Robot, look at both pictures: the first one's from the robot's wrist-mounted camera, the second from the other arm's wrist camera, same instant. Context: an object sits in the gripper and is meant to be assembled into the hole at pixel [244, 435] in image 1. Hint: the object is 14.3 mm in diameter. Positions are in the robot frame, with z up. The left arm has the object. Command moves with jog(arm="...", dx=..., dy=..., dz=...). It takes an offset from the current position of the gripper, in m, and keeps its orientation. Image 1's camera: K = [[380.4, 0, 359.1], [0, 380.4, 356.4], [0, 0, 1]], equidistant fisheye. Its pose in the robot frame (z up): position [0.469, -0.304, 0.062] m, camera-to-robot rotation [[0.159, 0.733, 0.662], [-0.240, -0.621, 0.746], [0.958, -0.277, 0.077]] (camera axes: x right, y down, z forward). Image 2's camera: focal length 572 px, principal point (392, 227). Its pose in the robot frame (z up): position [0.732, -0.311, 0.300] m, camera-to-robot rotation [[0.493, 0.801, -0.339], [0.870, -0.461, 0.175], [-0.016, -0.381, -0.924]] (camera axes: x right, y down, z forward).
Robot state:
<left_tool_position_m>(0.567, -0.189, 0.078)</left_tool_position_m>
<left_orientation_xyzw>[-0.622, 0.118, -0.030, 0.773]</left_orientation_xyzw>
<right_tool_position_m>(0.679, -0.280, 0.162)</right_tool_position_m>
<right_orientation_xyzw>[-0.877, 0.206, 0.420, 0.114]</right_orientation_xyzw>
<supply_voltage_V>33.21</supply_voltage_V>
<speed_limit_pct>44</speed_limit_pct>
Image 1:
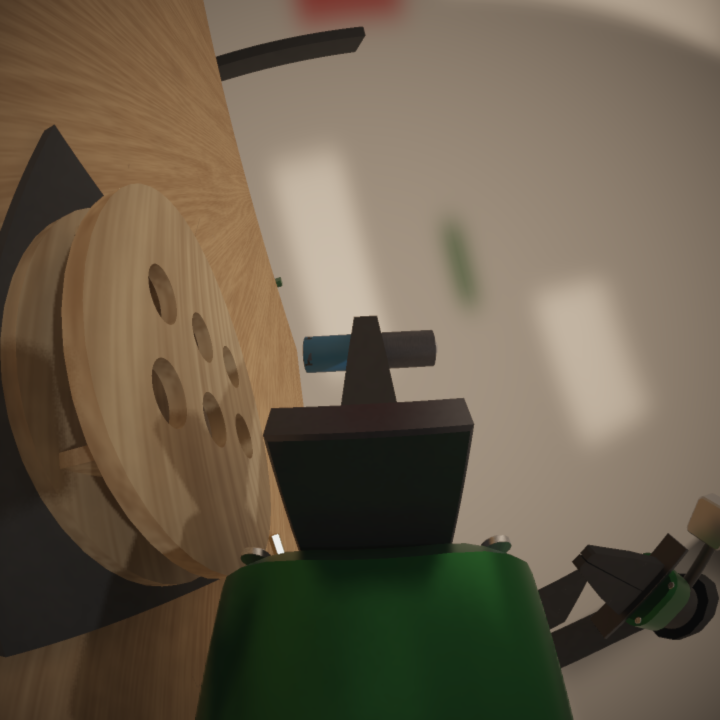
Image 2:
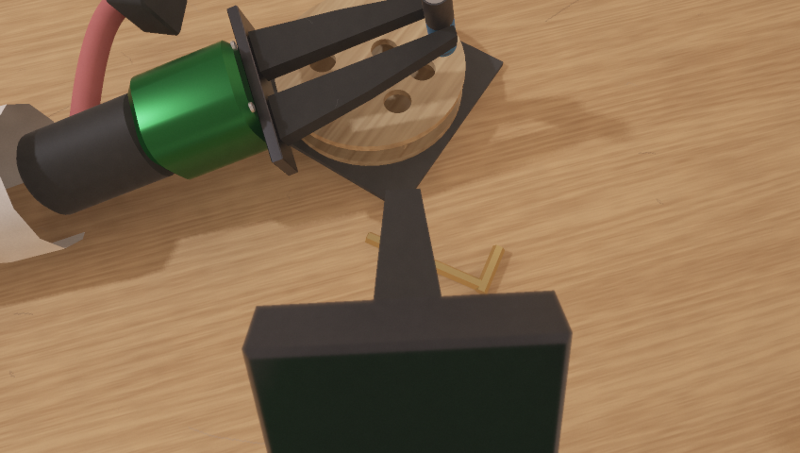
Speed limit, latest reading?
44%

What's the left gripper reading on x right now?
0.567 m
